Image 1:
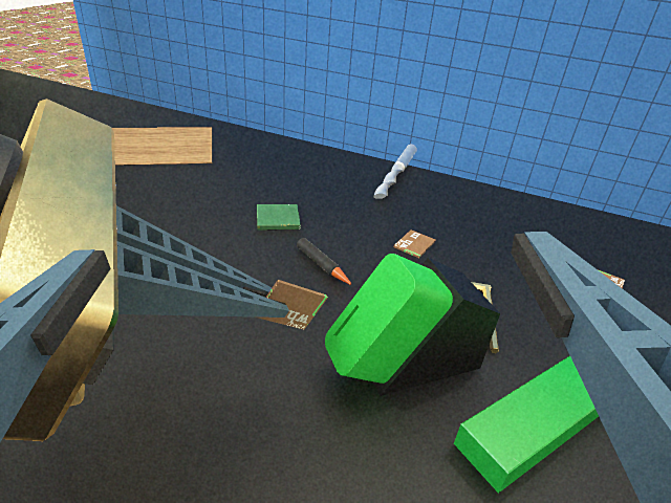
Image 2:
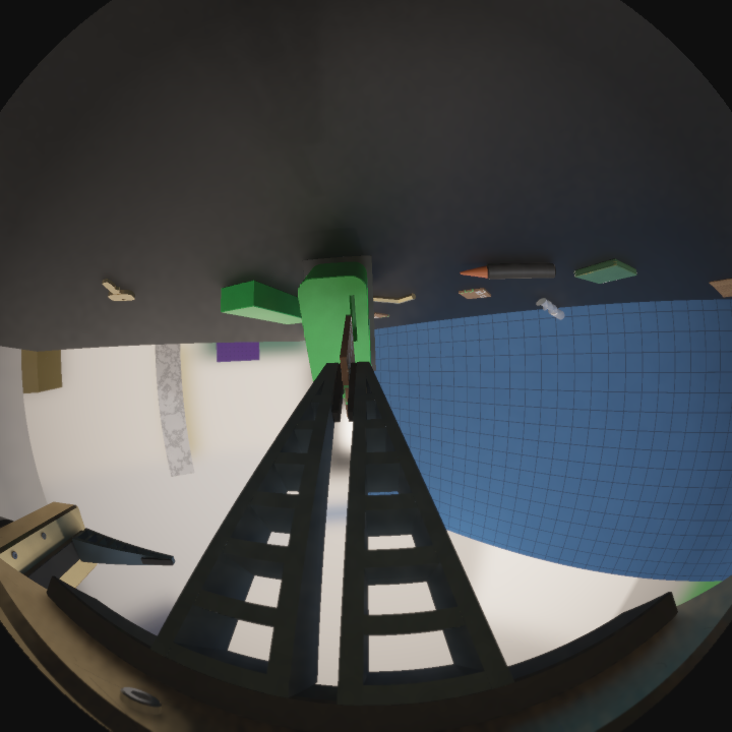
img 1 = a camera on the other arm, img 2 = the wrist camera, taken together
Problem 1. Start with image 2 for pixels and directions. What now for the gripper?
It's lined up and straight, so push it straight in.
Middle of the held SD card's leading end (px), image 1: [315, 312]
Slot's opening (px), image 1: [346, 321]
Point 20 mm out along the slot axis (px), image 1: [318, 313]
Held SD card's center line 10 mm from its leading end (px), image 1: [300, 308]
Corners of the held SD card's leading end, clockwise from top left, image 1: [326, 295], [328, 297], [304, 329], [303, 327]
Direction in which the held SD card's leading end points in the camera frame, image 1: [0.75, 0.30, 0.58]
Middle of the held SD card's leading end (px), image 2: [350, 341]
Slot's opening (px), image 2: [353, 319]
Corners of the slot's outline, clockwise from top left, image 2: [348, 295], [354, 294], [357, 341], [352, 341]
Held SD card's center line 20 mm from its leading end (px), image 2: [348, 368]
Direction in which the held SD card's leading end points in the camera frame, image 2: [0.00, -0.55, 0.83]
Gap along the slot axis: 22 mm
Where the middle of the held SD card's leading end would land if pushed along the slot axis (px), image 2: [353, 319]
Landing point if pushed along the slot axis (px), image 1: [346, 321]
